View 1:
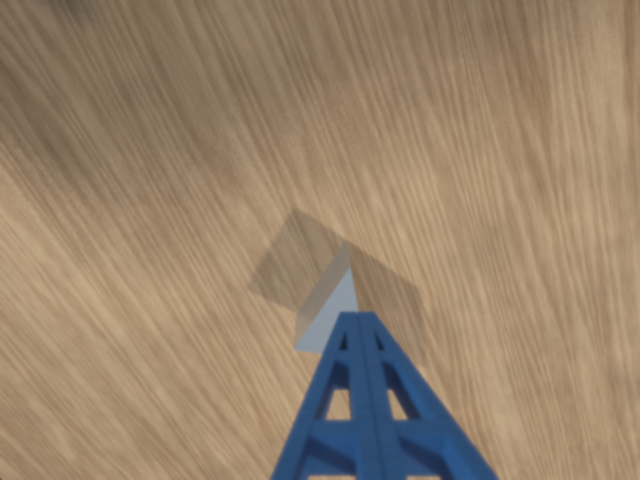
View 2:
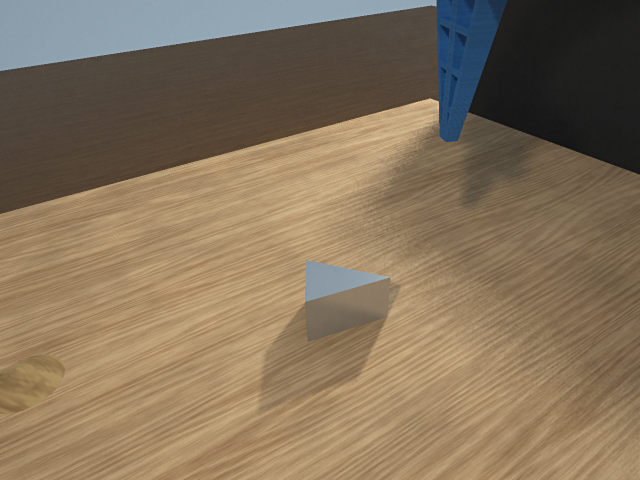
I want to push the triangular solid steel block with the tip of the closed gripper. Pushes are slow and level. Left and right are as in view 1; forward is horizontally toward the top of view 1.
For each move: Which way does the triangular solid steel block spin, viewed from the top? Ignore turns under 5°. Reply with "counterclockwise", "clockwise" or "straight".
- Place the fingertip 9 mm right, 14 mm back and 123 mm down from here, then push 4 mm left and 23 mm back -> straight
